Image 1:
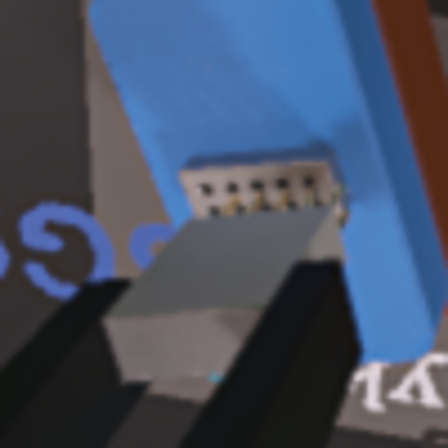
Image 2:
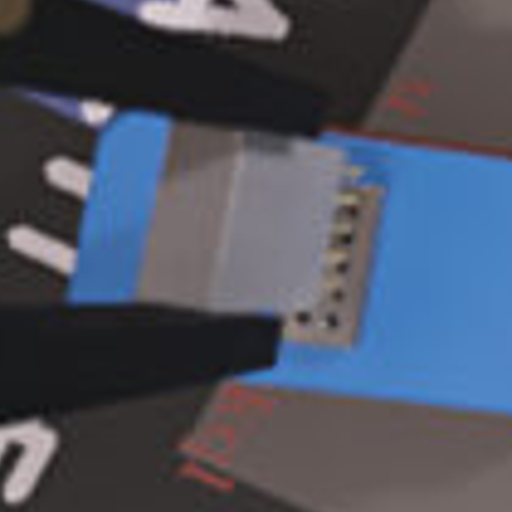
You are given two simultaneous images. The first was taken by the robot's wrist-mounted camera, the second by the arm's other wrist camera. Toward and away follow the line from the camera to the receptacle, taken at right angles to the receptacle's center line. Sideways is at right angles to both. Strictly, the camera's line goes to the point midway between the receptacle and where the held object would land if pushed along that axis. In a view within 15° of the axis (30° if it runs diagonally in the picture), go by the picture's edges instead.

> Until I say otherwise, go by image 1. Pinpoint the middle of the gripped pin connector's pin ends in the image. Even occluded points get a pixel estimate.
(291, 206)
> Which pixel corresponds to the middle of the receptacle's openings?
(260, 197)
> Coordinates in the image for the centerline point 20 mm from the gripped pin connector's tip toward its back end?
(235, 287)
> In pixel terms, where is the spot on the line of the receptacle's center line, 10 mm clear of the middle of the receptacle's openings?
(233, 245)
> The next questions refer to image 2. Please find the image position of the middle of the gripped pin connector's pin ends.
(332, 226)
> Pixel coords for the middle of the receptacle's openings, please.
(326, 263)
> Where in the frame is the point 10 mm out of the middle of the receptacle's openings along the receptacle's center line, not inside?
(301, 268)
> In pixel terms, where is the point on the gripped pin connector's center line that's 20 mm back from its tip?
(249, 219)
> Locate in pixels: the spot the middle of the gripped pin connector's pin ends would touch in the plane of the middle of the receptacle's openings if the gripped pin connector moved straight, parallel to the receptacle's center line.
(336, 225)
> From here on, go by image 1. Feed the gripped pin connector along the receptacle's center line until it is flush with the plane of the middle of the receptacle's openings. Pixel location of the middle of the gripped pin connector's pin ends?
(296, 197)
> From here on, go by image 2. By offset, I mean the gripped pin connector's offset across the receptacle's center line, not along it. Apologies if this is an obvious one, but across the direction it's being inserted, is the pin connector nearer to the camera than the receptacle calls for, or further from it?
nearer
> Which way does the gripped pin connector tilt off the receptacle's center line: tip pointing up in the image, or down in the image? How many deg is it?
4.8° down
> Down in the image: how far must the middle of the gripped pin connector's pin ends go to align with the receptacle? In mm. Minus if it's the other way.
+4.5
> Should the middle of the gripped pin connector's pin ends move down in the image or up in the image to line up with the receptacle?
Down
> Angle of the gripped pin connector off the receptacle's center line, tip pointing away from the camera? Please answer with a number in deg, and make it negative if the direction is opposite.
-8.2
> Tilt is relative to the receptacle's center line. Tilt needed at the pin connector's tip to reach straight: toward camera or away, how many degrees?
Away, 8.2°
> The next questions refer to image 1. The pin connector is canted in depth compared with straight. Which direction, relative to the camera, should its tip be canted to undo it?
Toward the camera
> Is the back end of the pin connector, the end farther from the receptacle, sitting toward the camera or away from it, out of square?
Toward the camera
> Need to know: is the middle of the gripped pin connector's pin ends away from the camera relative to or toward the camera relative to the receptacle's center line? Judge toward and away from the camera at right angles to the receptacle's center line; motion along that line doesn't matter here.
Toward
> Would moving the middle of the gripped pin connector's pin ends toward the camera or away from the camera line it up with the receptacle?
Away
